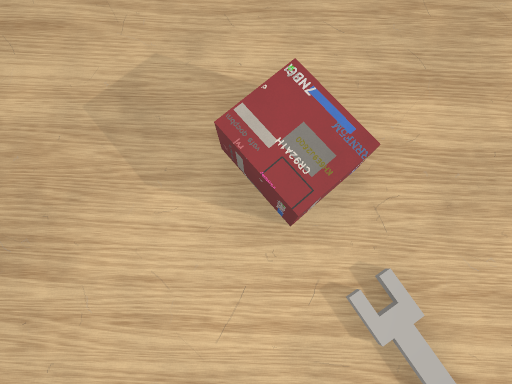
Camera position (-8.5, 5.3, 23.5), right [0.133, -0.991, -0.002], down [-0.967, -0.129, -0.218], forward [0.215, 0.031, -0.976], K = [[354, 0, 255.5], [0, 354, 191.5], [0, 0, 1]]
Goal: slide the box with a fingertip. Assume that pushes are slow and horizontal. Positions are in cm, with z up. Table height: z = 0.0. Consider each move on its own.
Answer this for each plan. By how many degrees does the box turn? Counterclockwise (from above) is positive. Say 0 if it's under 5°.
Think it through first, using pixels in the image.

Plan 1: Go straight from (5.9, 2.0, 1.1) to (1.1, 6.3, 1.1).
Center of mass: (292, 146)
Path: (329, 69) to (261, 125)
Looking along the push, its line passes 2.8 cm right of the center of mass.
Pushing on the right turns it counterclockwise.
Answer: 42

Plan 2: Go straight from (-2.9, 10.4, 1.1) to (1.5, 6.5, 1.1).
Center of mass: (292, 146)
Path: (190, 174) to (258, 119)
Looking along the push, its line passes 3.2 cm left of the center of mass.
Pushing on the left turns it clockwise.
Answer: -41

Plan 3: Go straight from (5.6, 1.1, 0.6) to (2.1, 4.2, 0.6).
Center of mass: (292, 146)
Path: (340, 78) to (291, 118)
Looking along the push, its line passes 2.0 cm right of the center of mass.
Pushing on the right turns it counterclockwise.
Answer: 23
